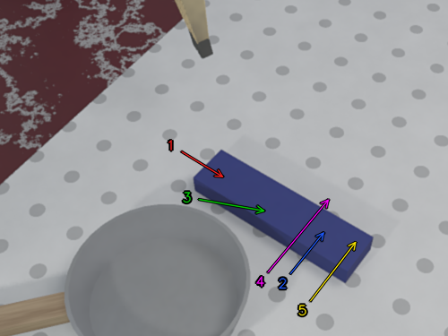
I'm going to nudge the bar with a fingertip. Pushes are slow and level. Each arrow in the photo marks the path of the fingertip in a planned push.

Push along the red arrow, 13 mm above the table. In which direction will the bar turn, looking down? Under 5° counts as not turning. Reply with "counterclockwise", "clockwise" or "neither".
neither
